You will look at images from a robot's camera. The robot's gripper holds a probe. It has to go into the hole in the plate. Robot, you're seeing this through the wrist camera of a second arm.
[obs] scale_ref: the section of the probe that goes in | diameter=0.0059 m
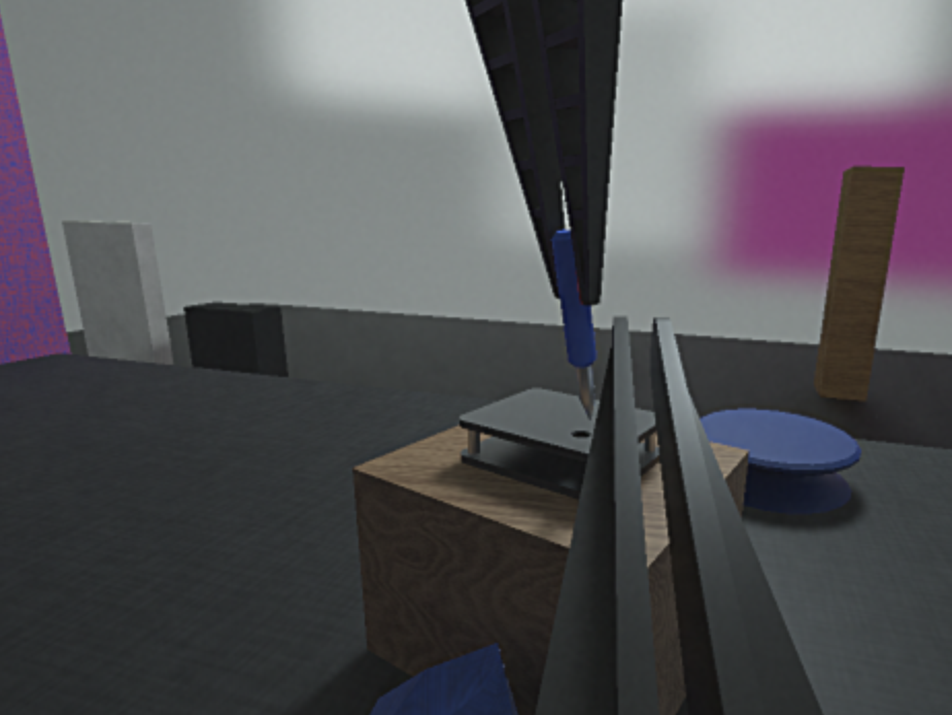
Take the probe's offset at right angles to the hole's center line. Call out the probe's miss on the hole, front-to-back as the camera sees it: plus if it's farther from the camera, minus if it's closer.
-5 mm
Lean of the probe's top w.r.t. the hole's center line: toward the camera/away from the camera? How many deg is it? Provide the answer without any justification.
Toward, 7 degrees
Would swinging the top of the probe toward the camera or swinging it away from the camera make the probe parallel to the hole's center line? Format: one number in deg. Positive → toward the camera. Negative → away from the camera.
-7
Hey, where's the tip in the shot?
(590, 419)
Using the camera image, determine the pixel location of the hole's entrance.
(581, 434)
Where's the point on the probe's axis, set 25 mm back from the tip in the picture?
(582, 356)
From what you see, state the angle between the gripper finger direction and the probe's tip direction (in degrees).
0 degrees
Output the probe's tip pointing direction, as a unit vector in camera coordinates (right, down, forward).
[0.12, 0.92, 0.37]
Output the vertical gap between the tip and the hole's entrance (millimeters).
8 mm
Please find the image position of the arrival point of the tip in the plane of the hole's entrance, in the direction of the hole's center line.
(589, 439)
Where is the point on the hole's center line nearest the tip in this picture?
(581, 414)
